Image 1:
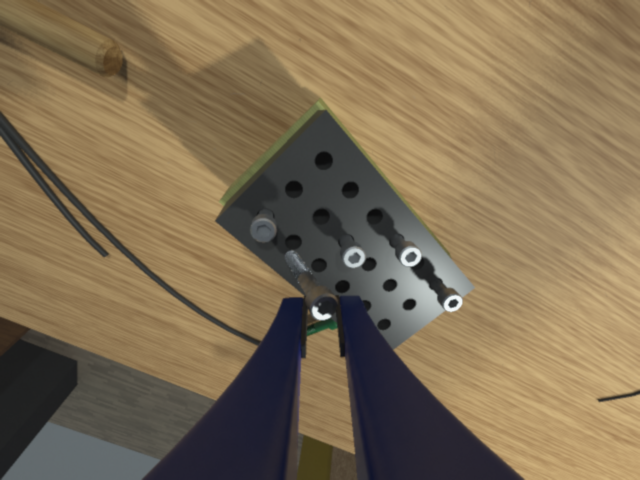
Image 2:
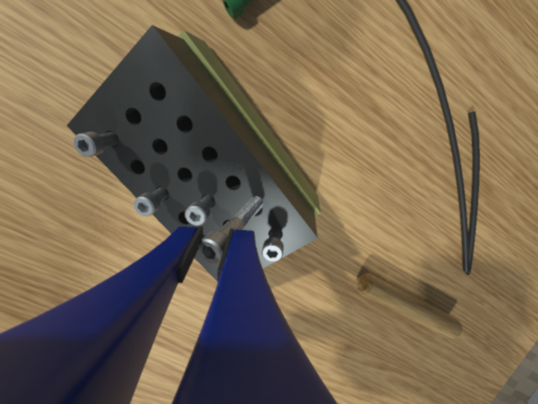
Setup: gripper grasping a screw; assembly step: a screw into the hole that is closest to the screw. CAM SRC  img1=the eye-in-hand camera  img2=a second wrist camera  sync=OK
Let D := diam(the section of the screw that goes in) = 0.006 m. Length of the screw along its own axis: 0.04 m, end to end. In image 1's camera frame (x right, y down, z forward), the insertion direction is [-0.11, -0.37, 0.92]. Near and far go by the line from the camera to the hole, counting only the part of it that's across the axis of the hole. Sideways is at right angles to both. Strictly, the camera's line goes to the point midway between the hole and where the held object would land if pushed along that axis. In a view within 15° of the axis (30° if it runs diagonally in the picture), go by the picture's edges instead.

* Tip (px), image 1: (291, 256)
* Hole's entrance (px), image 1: (293, 242)
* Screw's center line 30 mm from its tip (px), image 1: (314, 292)
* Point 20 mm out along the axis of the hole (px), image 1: (295, 264)
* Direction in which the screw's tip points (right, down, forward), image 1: [-0.34, -0.32, 0.88]
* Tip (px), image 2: (257, 202)
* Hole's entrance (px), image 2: (255, 209)
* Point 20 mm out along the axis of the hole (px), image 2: (246, 231)
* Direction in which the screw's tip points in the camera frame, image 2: [0.35, -0.37, 0.86]
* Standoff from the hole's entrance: 3 mm
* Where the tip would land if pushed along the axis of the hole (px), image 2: (258, 199)
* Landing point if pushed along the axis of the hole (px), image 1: (291, 253)
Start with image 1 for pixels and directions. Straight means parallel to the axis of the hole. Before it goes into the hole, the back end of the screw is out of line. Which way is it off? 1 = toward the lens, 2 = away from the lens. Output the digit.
1
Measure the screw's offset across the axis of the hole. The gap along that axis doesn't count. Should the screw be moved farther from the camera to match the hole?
No
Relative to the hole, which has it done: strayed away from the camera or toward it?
away
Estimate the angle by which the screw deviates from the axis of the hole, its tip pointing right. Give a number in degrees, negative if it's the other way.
-13.5
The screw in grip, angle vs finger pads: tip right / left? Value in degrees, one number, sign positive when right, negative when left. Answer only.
-19.5
